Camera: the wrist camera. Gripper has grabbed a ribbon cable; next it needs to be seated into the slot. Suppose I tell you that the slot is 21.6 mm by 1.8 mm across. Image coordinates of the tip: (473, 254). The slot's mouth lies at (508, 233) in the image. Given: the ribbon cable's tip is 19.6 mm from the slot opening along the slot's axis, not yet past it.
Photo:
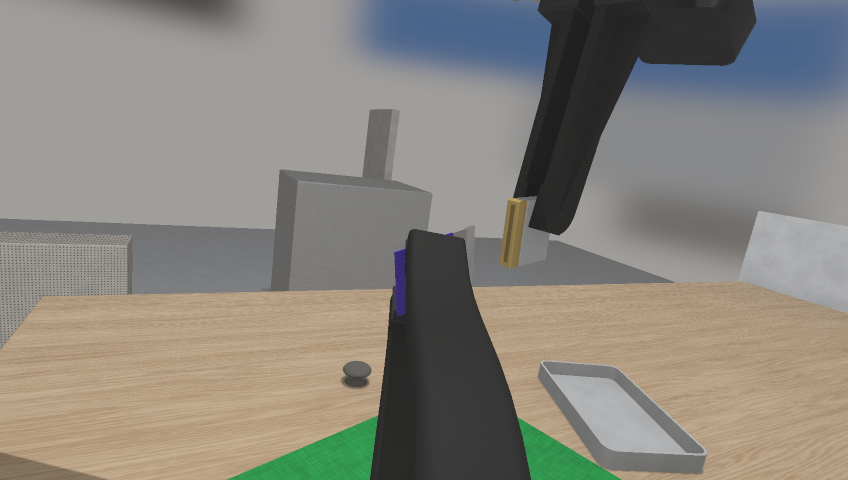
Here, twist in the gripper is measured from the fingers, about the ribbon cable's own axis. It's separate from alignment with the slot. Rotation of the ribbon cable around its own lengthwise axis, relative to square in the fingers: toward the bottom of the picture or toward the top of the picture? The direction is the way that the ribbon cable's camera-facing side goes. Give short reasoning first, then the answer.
Across its tip, its midline runs from (472, 282) to (473, 225)
Square in the fingers, that would run from (464, 276) to (482, 230)
So it's rolled about 22° toward the top of the picture
So: Up
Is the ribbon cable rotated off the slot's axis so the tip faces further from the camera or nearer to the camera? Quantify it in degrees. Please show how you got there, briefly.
Tip at (473, 254)
30 mm back along its center line: (404, 282)
If it were straight, that would be at (404, 268)
The difference has a component of 3.3 px further from the camera
At about 2.1 px/mm, that's 3.3 / 2.1 = 1.6 mm
Its tail end leans asin(1.6 / 30) = 3° that way, so its tip points nearer to the camera
So: Nearer, 3°
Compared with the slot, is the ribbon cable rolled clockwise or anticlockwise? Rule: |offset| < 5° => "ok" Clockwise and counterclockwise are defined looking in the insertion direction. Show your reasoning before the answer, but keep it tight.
Across its tip, its midline runs from (472, 282) to (473, 225)
Matched to the slot, that would run from (472, 282) to (473, 225)
So it's rolled about 0°
So: ok
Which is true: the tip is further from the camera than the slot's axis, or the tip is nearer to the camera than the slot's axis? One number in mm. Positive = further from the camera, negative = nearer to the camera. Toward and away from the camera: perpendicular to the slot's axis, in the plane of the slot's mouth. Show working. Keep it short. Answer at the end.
Tip at (473, 254), slot at (508, 233)
Gap along the axis ≈ 19.6 mm
Pushed straight in, it lands at (509, 247)
Its miss has a component of 2.1 px further from the camera
Scale that way ≈ 2.19 px/mm
Offset = 2.1 / 2.19 = 1.0 mm
So: +1.0
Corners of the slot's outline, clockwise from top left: (510, 204), (514, 205), (506, 262), (502, 261)
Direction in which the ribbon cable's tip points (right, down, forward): [0.74, -0.25, 0.62]
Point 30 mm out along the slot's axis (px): (450, 243)
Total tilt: 8°
